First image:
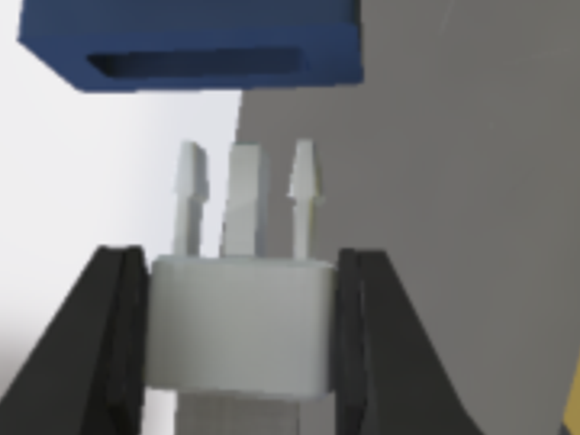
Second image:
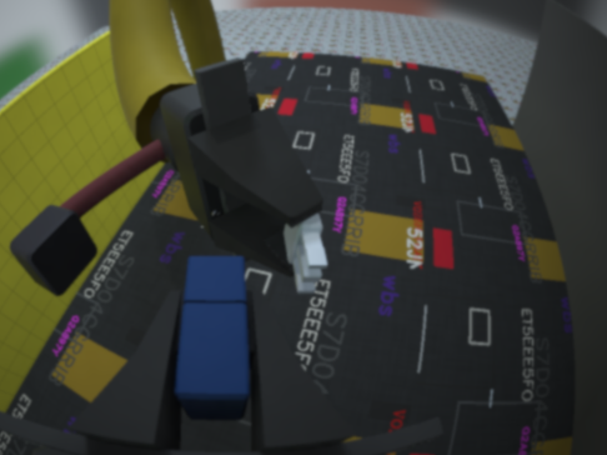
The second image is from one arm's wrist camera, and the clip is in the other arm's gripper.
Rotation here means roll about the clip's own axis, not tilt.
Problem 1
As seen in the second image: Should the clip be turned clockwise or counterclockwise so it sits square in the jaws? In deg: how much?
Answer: Counterclockwise, 11.6°
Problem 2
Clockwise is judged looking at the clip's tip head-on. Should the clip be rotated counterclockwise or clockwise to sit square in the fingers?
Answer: Counterclockwise
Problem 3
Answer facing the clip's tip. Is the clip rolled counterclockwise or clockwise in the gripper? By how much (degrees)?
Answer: Clockwise, 11.6°
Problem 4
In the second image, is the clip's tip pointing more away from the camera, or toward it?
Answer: Toward
